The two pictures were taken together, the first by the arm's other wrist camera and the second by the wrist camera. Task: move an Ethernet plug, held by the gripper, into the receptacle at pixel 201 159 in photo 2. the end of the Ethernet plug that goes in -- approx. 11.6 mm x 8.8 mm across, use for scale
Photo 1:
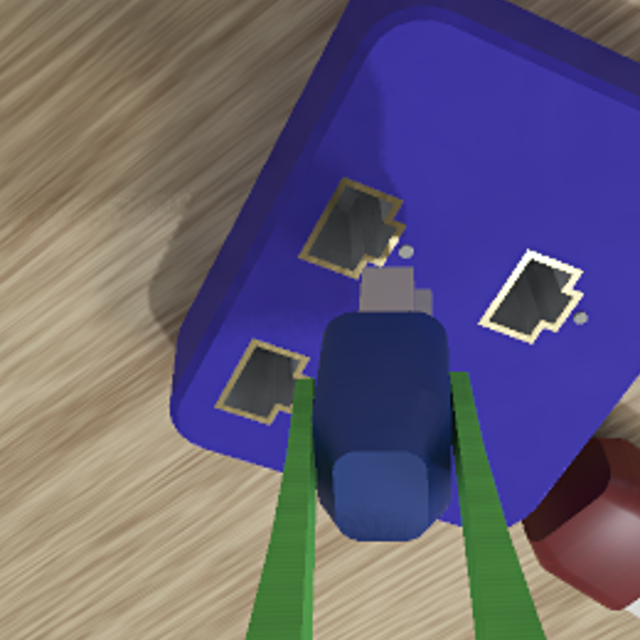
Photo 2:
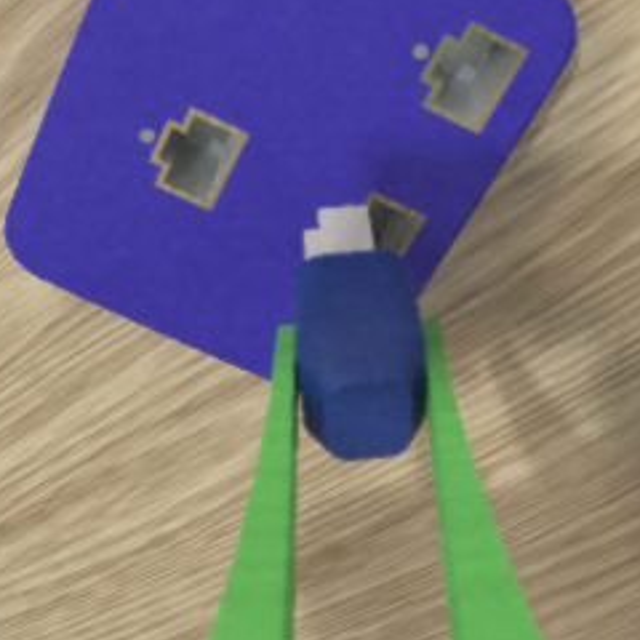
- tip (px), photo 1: [389, 304]
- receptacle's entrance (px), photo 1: [530, 297]
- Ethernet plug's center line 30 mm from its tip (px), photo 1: [382, 459]
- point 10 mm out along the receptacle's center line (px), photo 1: [545, 342]
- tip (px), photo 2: [344, 241]
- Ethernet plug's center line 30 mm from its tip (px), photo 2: [363, 388]
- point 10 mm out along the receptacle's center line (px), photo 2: [189, 192]
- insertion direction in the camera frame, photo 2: [0.04, -0.42, 0.91]
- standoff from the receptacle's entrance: 10 mm
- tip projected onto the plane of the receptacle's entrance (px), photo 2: [347, 207]
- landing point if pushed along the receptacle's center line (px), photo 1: [383, 262]
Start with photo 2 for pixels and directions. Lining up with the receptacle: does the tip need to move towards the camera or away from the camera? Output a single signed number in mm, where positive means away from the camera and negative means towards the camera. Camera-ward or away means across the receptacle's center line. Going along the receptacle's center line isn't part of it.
-2
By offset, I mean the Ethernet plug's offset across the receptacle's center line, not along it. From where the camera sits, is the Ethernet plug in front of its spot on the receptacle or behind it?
behind
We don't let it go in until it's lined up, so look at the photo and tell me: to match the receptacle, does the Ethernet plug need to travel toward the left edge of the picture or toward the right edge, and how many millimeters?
Toward the left edge, 22 mm
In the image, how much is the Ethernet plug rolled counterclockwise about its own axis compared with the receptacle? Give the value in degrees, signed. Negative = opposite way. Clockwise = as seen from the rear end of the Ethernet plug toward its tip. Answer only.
29
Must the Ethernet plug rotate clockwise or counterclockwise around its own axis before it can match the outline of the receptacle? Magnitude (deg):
clockwise, 29 deg
